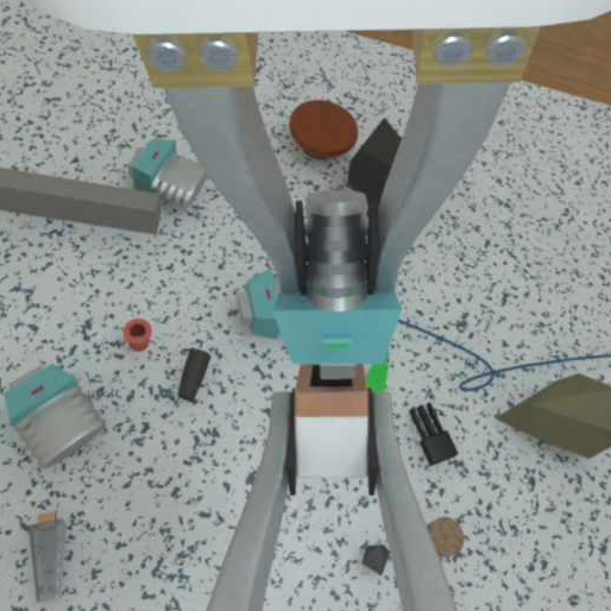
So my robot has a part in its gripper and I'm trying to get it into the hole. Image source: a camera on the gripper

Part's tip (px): (337, 366)
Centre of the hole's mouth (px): (331, 375)
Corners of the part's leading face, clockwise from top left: (322, 355), (352, 355), (354, 378), (321, 378)
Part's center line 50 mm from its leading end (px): (336, 217)
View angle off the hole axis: 72°
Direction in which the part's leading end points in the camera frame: [0.01, 0.98, 0.22]
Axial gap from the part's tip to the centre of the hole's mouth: 4 mm
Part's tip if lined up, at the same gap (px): (331, 362)
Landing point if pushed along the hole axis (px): (337, 379)
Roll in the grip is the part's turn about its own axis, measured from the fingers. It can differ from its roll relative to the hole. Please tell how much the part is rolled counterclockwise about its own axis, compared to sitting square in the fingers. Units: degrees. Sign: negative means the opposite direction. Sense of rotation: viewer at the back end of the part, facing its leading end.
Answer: 0
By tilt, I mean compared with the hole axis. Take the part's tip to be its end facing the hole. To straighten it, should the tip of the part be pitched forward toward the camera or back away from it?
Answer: The tip should be pitched forward toward the camera.
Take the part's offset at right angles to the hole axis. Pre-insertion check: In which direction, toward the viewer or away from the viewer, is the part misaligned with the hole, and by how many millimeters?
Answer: Toward the viewer, 5 mm
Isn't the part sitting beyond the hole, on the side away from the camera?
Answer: No
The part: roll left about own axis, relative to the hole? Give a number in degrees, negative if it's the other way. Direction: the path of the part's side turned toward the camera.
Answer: 0
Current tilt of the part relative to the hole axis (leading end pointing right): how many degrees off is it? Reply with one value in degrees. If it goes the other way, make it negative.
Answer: 0
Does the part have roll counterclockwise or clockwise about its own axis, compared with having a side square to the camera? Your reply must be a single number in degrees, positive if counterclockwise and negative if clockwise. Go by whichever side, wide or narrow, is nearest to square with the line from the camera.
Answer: 0
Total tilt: 5°
